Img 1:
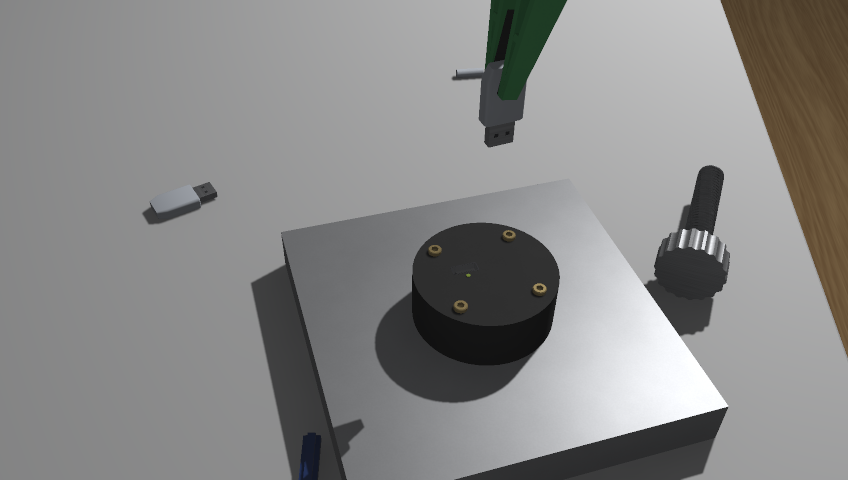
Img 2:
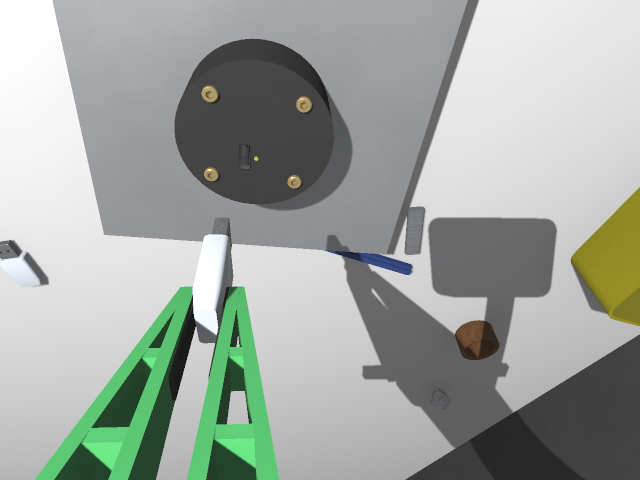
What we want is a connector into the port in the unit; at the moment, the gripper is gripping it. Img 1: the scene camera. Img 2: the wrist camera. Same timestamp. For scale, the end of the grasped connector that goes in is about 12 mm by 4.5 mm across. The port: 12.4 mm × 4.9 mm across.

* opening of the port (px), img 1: (464, 268)
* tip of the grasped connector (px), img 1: (498, 142)
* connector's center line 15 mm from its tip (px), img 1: (501, 113)
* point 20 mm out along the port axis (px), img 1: (466, 237)
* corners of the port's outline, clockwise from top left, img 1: (451, 267), (475, 262), (478, 269), (454, 274)
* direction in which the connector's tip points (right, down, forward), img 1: [-0.01, 0.74, 0.67]
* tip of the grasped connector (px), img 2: (223, 231)
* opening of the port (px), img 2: (244, 157)
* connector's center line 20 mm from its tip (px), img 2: (216, 275)
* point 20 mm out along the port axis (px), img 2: (241, 180)
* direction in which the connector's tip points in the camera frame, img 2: [-0.06, -0.65, 0.76]
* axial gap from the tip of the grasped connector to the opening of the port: 70.8 mm
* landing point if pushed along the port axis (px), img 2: (241, 131)
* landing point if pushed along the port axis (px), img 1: (488, 260)
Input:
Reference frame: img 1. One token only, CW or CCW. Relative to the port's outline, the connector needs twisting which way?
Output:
CW
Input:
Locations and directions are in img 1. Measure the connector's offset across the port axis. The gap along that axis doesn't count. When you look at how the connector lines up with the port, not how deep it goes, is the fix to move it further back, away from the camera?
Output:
No
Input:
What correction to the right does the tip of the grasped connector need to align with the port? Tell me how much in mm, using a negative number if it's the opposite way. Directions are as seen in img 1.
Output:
-11.0
